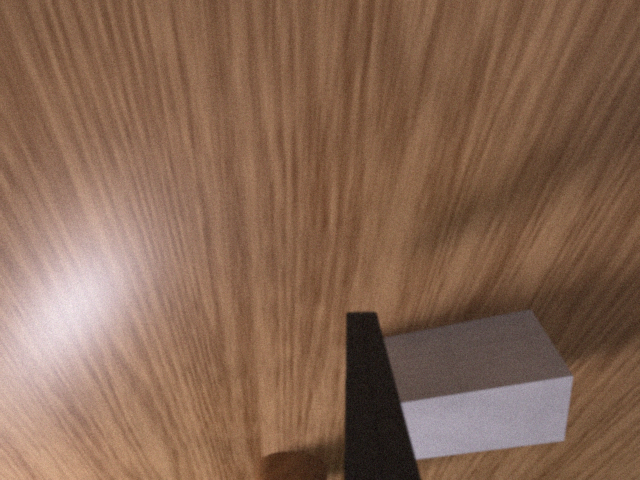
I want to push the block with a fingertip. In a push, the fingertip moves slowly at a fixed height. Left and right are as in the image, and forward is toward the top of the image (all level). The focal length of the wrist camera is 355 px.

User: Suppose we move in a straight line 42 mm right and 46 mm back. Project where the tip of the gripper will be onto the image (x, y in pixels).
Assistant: (442, 384)

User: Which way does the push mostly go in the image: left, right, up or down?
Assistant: right

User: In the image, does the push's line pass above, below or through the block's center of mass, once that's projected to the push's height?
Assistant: Through it

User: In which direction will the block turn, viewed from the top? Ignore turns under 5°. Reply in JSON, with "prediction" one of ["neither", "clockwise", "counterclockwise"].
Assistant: {"prediction": "neither"}

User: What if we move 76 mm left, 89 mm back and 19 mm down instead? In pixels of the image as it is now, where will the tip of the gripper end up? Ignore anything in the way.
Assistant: (221, 394)
